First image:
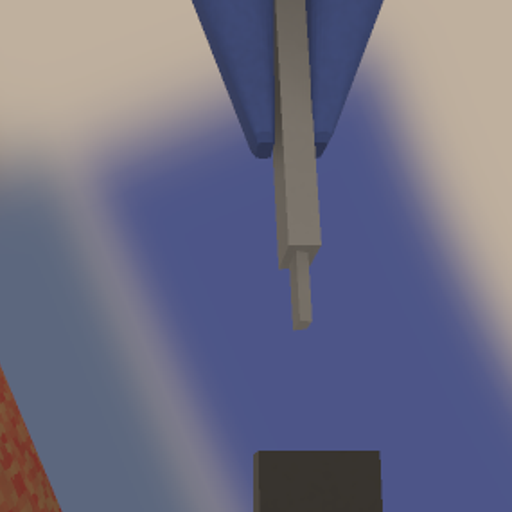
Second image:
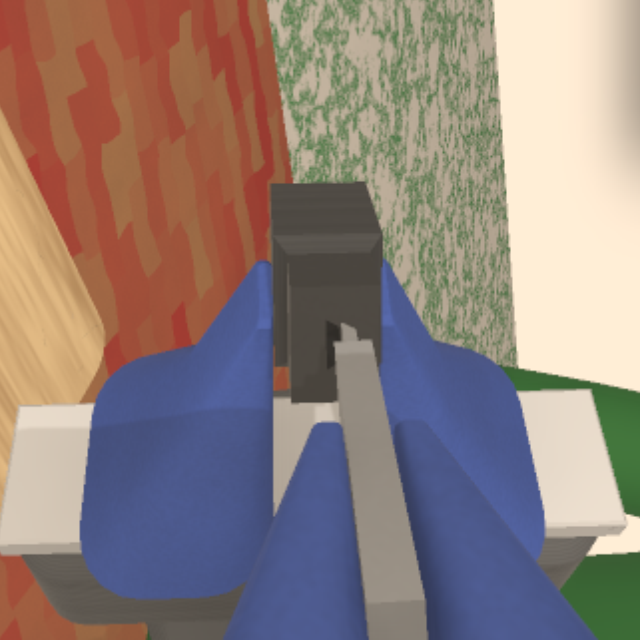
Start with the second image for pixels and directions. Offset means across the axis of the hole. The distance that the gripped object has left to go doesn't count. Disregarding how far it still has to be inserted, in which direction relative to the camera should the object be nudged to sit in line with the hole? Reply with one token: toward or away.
away
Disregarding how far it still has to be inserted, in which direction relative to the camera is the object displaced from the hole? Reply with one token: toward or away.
toward
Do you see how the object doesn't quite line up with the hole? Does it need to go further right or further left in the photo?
It needs to go further left.
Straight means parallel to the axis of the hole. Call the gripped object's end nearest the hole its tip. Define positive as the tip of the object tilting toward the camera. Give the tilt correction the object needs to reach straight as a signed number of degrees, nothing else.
3
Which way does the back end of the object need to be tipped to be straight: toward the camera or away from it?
The back end needs to be tipped away from the camera.
